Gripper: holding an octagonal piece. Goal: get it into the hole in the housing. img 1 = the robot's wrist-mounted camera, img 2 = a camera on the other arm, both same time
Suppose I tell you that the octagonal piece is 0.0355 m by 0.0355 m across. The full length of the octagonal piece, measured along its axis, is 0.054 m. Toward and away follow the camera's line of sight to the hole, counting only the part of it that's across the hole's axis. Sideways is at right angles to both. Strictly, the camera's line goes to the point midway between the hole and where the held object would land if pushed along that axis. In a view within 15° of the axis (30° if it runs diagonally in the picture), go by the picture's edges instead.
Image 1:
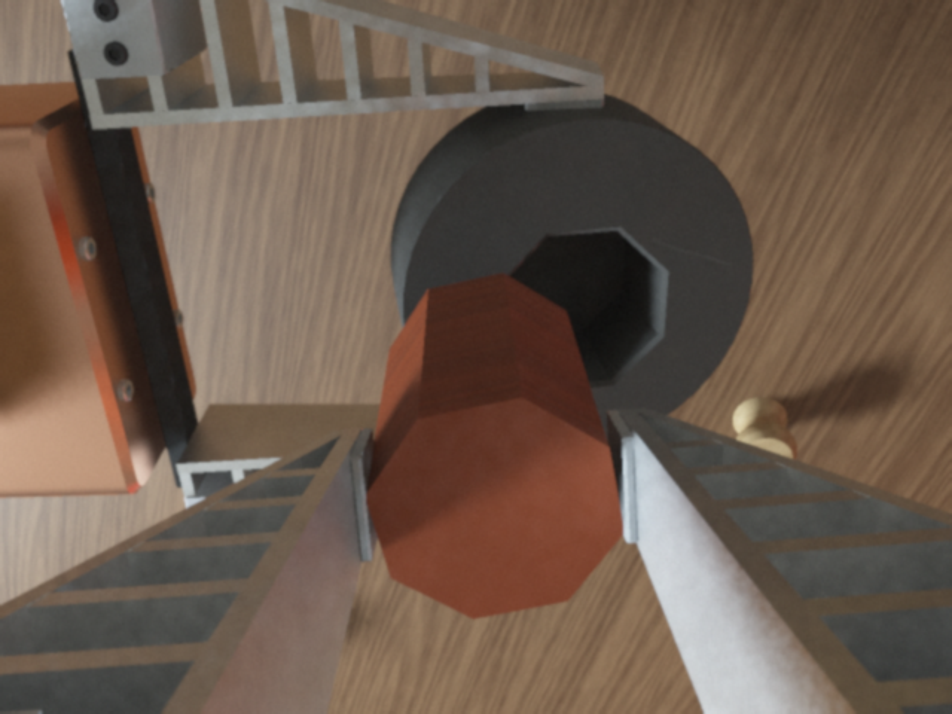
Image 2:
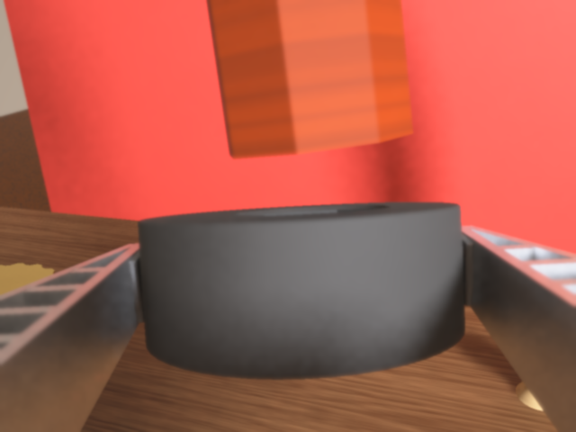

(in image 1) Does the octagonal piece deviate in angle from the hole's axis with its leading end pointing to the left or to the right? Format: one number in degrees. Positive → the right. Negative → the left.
5.5
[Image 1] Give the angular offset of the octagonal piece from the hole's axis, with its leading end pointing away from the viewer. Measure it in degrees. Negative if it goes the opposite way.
7.0
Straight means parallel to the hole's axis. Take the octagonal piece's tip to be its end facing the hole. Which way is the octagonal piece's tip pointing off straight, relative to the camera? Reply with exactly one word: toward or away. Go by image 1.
away
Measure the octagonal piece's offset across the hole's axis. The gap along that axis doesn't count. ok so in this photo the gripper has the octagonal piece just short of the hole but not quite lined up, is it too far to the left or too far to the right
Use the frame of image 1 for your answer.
too far to the left
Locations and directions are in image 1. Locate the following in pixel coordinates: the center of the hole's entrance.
(581, 313)
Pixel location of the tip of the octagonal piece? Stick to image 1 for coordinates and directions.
(485, 363)
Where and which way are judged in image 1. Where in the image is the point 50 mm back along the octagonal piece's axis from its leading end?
(495, 501)
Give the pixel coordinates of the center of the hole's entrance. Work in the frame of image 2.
(311, 210)
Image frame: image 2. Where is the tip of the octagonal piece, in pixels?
(317, 144)
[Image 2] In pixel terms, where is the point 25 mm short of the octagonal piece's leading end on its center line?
(302, 18)
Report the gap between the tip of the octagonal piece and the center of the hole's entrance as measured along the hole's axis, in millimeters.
14.4 mm
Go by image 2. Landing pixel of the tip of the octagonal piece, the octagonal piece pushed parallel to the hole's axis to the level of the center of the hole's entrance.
(320, 214)
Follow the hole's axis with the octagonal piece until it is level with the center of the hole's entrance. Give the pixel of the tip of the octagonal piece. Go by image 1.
(473, 331)
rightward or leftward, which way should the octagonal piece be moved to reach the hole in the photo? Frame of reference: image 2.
leftward
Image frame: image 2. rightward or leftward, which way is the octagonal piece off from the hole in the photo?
rightward
